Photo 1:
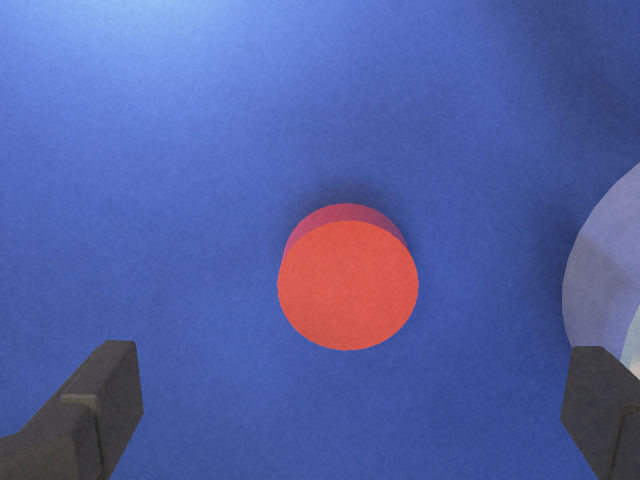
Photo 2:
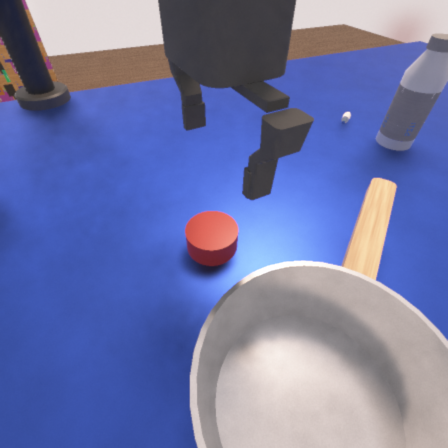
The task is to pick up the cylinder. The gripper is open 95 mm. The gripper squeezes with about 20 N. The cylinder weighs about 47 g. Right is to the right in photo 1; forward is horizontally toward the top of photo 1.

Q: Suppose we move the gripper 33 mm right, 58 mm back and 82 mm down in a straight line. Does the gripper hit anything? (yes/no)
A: yes
